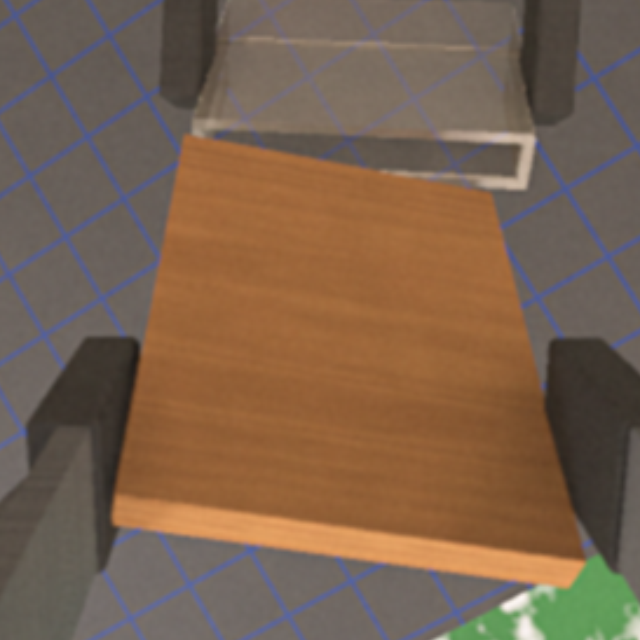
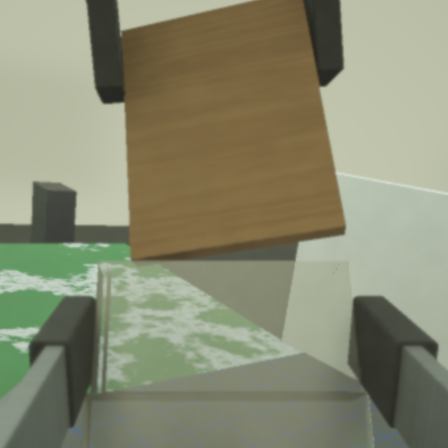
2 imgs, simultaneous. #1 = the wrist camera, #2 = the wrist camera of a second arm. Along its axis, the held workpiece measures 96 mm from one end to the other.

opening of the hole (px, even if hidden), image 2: x=222, y=269
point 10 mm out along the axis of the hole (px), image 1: x=358, y=178
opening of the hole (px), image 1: x=360, y=154
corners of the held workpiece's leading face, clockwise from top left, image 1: x=184, y=133, x=491, y=192, x=480, y=216, x=180, y=160
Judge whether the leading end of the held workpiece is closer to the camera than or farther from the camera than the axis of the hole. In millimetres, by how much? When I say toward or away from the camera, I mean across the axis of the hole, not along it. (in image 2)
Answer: 1.4 mm farther
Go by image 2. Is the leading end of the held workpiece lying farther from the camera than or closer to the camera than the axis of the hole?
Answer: farther
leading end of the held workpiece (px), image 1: x=337, y=176
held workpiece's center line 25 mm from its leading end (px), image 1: x=339, y=244
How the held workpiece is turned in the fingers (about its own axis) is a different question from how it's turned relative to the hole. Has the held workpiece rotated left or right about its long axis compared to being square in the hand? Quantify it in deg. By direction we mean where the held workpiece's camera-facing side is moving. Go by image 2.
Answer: 12° left
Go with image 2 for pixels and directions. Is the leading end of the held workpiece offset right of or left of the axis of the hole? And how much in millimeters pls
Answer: 4.6 mm right
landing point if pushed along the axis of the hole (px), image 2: x=237, y=270
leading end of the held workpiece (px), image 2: x=236, y=247
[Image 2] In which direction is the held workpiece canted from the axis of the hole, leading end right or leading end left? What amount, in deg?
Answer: 4° right
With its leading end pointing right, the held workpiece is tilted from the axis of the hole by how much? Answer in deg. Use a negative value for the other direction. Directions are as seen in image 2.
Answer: 4
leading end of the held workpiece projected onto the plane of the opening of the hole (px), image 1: x=338, y=157
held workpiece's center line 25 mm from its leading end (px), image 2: x=228, y=179
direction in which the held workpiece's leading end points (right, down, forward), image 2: [0.07, 0.94, -0.35]
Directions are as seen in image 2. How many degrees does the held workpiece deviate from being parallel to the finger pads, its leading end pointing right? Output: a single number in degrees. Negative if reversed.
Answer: -1
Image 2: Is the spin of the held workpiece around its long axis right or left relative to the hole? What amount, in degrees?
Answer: 12° left
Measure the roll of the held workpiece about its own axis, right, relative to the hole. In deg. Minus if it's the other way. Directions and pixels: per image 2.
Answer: -12
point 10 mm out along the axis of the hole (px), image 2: x=221, y=240
